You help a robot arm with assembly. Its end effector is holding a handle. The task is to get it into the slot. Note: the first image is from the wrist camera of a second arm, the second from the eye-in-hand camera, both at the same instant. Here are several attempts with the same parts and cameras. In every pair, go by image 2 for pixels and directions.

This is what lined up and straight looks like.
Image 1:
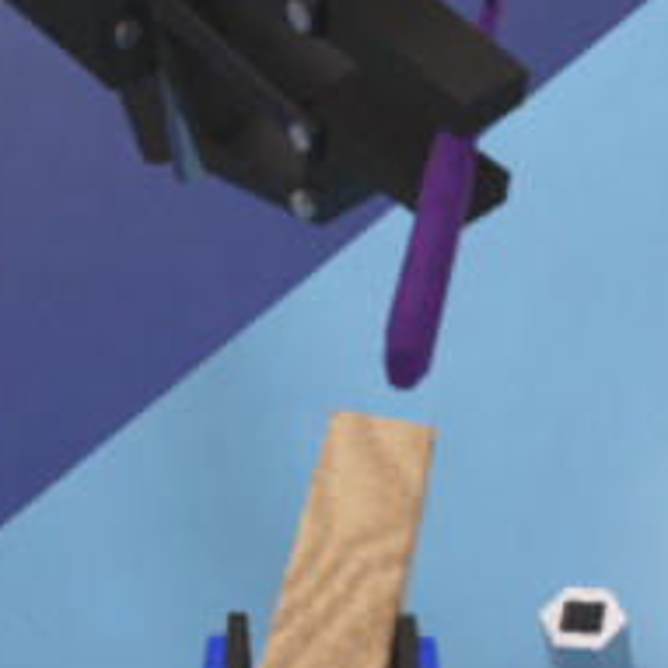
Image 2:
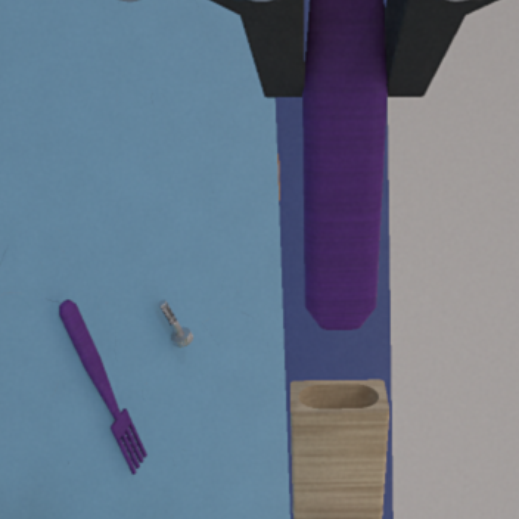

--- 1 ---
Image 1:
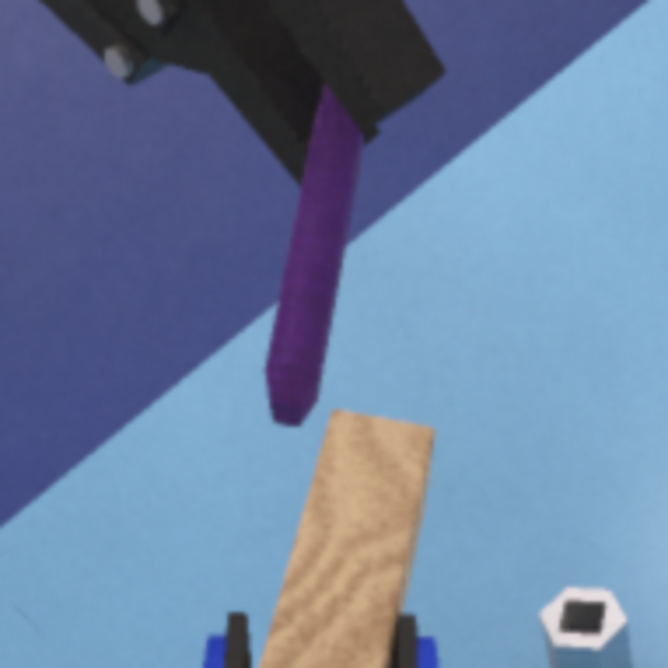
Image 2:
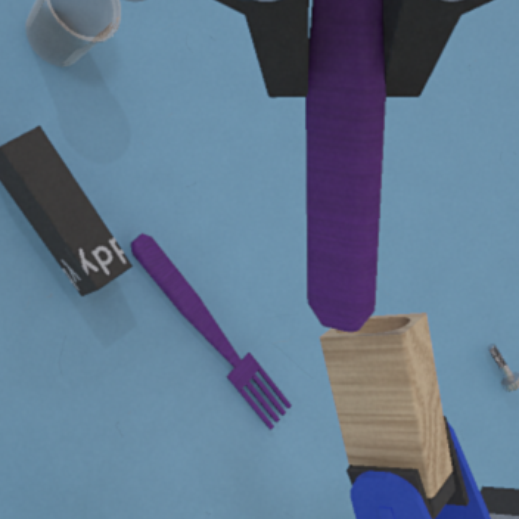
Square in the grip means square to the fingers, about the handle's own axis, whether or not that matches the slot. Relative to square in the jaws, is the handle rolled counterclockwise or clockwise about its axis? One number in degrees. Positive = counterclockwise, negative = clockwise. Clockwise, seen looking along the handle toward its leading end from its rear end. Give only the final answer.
-29

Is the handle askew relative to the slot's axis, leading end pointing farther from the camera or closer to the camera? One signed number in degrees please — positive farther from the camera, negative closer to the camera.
11

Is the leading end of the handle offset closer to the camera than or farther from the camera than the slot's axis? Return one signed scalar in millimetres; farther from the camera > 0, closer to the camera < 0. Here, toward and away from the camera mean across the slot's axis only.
-11.2

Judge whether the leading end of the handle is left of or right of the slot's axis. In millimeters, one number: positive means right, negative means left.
-6.0

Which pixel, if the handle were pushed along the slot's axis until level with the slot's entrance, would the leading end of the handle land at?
[345, 348]

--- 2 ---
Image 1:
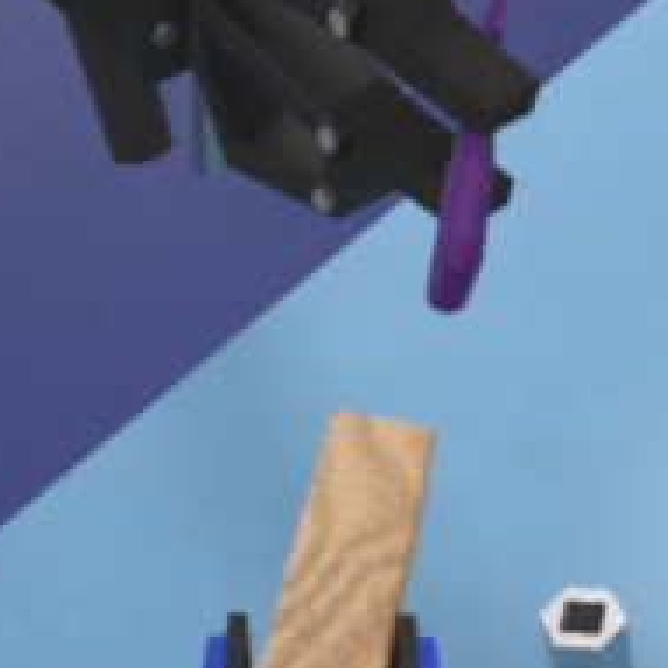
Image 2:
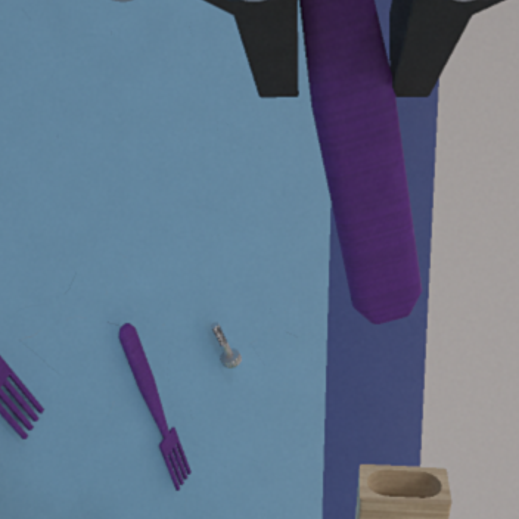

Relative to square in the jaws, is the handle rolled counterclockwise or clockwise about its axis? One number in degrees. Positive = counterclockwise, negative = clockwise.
7

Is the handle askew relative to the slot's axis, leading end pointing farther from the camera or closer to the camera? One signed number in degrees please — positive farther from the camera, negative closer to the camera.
5

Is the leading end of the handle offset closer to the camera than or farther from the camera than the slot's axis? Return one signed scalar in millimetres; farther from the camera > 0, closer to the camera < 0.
3.0

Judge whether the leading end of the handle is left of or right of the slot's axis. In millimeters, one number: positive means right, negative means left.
-6.4

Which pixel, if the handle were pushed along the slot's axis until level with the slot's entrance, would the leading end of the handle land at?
[375, 471]
